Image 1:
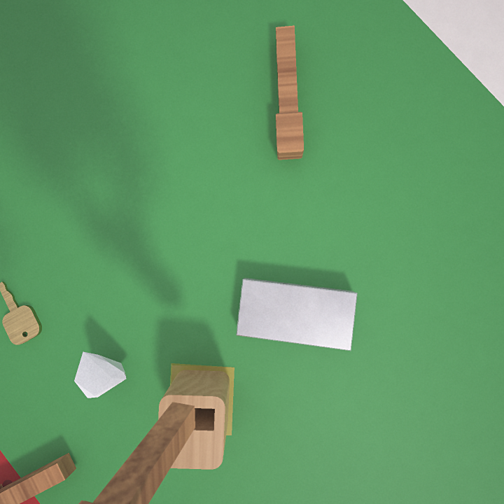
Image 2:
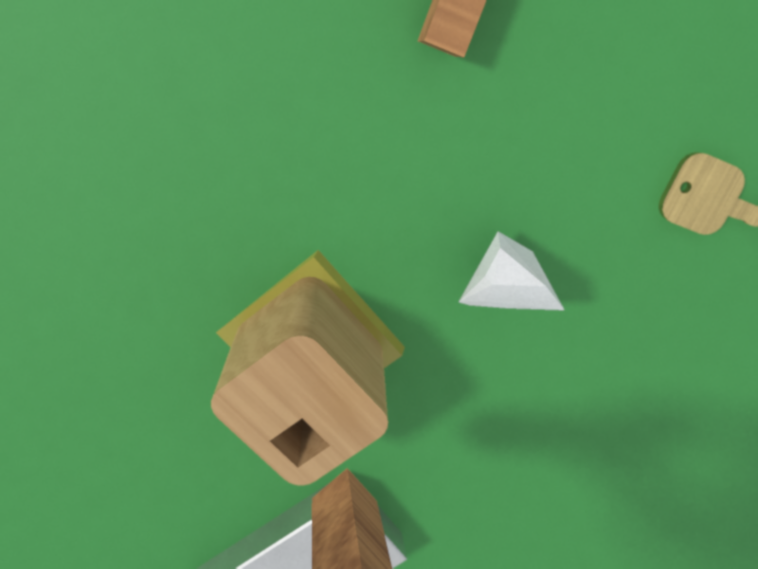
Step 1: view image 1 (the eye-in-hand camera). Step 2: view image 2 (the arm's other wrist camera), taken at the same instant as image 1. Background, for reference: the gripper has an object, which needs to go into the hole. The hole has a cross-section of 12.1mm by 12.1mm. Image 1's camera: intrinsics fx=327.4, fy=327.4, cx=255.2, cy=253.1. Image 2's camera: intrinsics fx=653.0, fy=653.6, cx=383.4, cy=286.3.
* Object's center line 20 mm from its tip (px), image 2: (348, 535)
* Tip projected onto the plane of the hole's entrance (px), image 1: (190, 398)
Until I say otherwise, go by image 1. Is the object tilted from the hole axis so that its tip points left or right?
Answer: Right
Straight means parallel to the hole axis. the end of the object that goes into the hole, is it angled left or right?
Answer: right
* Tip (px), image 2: (344, 499)
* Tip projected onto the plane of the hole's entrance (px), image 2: (345, 454)
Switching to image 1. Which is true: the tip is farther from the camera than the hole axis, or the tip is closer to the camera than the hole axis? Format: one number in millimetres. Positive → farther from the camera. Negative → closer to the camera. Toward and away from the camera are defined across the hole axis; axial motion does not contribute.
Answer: -8
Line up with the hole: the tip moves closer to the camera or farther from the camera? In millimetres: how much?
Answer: 8 mm farther
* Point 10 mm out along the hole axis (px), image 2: (296, 466)
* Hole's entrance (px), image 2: (299, 443)
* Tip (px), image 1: (183, 414)
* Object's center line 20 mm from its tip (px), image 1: (163, 444)
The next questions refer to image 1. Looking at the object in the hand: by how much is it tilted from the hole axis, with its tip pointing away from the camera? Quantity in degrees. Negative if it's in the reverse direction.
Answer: -16
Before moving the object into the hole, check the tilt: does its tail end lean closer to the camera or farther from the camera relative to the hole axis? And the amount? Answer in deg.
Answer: 16° farther
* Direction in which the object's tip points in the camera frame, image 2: [-0.11, -0.08, 0.99]
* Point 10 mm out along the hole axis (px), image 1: (200, 428)
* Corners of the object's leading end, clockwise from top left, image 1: (172, 401), (194, 405), (195, 427), (173, 423)
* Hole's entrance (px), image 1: (203, 419)
